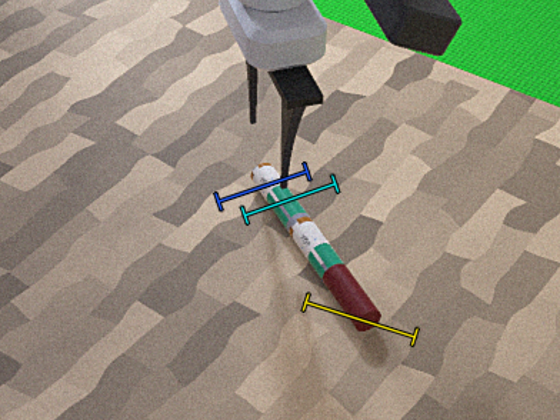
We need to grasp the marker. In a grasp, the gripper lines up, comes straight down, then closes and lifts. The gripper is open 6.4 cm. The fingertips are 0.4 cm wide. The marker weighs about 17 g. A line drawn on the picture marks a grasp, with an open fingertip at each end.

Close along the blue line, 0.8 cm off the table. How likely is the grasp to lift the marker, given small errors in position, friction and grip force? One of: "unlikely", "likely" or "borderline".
likely
